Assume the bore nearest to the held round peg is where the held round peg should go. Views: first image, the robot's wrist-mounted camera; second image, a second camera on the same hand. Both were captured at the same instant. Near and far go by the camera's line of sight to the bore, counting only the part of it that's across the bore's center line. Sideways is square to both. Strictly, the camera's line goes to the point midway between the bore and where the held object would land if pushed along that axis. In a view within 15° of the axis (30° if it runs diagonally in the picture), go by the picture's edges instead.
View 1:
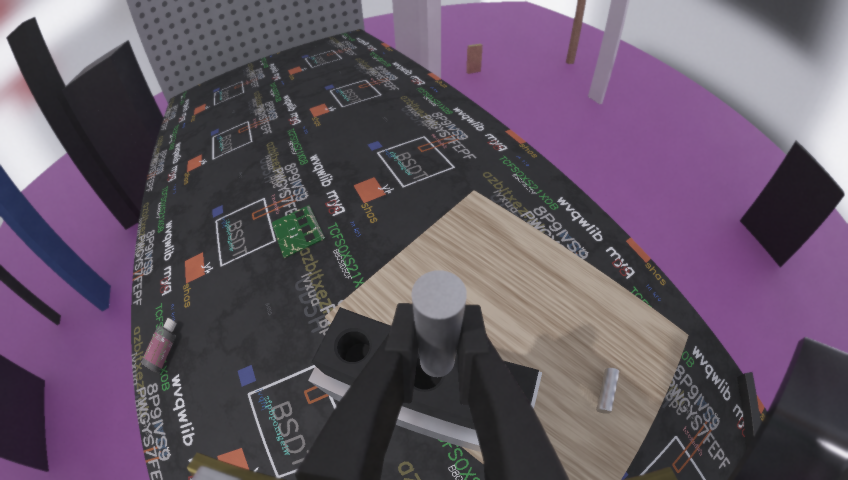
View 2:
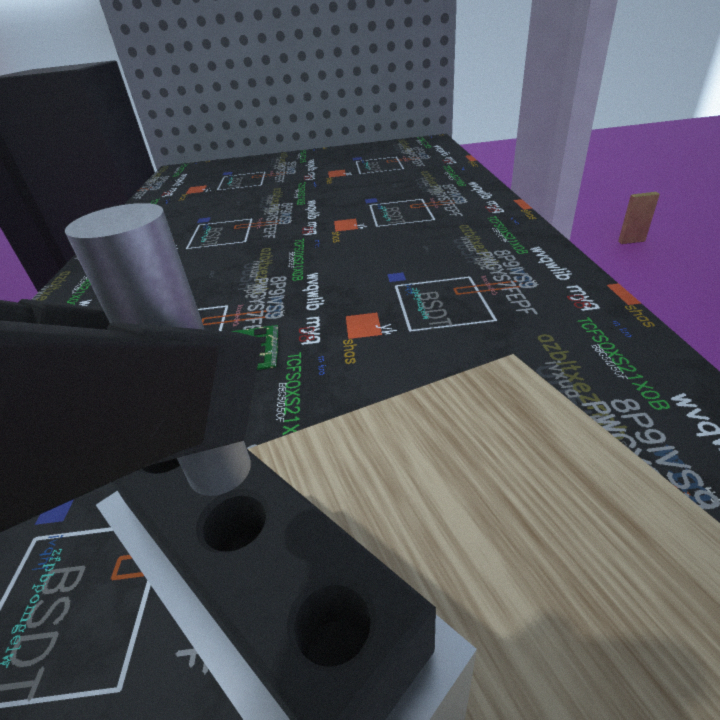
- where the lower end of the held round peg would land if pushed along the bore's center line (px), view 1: (436, 375)

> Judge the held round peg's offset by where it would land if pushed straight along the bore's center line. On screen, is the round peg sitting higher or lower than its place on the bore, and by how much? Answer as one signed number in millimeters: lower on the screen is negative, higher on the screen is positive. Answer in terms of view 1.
-2 mm
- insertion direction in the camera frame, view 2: [0.09, 0.79, 0.61]
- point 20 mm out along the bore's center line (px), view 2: (215, 479)

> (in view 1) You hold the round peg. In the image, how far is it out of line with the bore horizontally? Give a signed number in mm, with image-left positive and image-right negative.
-7 mm
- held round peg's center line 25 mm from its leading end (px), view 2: (191, 401)
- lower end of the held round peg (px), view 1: (437, 360)
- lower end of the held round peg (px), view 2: (220, 470)
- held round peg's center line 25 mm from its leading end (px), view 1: (437, 343)
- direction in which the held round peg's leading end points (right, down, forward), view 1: [0.03, 0.61, 0.79]
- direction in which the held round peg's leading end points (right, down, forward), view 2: [0.09, 0.79, 0.61]
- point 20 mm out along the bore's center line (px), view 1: (423, 362)
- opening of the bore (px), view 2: (233, 519)
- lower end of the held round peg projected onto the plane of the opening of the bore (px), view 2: (246, 532)
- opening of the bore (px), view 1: (424, 372)

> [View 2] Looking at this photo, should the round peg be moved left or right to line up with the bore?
It should be moved left.

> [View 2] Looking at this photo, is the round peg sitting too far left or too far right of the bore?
It's sitting too far right.
